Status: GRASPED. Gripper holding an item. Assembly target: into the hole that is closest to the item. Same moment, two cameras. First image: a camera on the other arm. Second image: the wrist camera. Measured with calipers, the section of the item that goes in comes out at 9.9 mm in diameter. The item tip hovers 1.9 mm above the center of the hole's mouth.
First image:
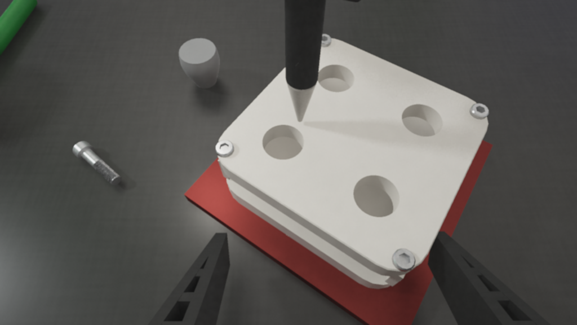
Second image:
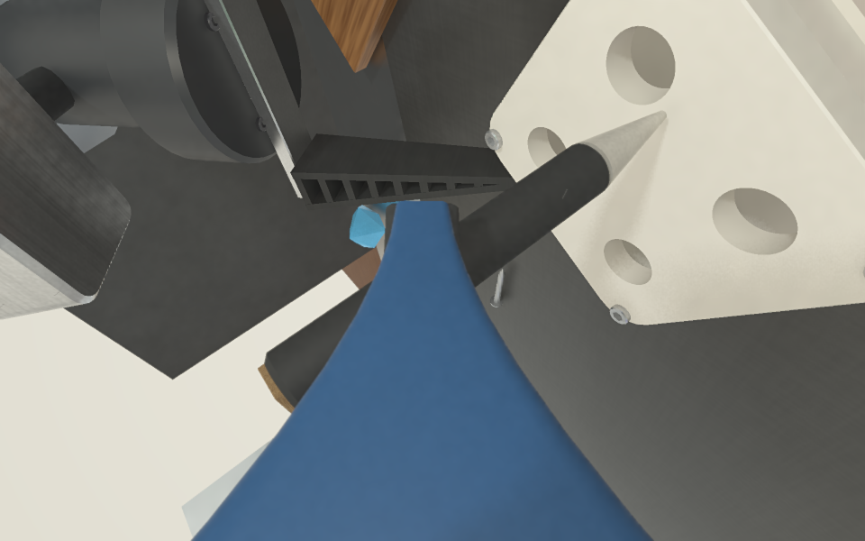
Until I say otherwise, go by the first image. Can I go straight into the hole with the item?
No. Move the item 6 mm left and 8 mm towards the camera. Then guide it straight in.
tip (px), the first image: (299, 119)
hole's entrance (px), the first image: (283, 141)
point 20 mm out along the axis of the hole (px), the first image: (282, 106)
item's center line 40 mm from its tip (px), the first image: (303, 30)
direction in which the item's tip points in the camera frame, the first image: [0.00, 0.51, 0.86]
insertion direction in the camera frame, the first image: [0.00, 0.51, 0.86]
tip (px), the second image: (662, 115)
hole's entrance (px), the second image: (638, 67)
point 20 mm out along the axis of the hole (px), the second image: (568, 112)
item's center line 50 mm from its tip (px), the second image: (469, 252)
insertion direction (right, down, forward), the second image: [0.78, -0.55, 0.29]
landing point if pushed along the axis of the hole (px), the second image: (668, 110)
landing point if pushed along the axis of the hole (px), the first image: (299, 123)
